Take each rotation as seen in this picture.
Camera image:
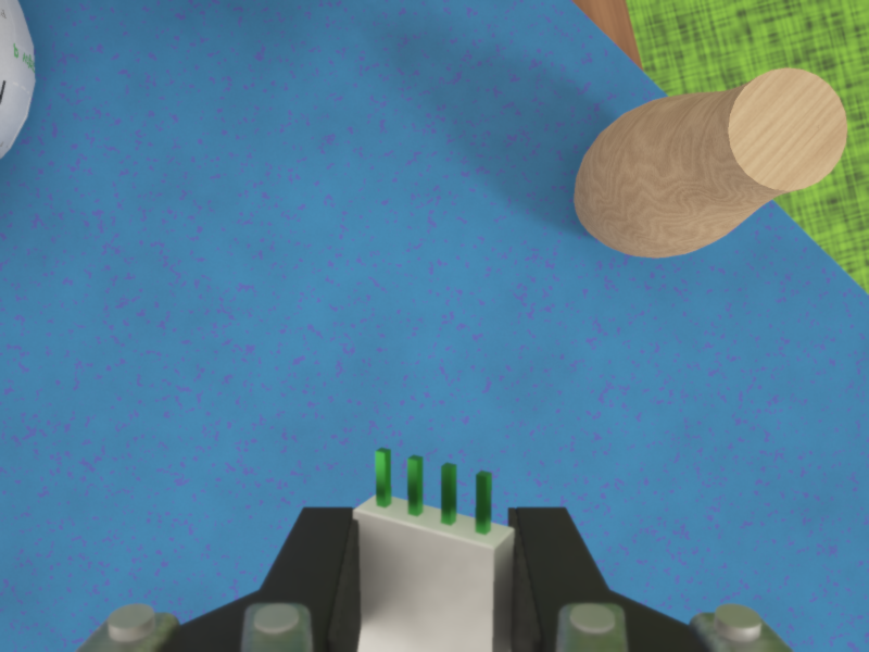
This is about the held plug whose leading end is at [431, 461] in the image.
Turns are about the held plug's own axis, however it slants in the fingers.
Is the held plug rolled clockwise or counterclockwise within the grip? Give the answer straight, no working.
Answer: clockwise
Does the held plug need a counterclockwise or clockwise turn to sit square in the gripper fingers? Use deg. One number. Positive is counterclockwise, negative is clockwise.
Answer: 30
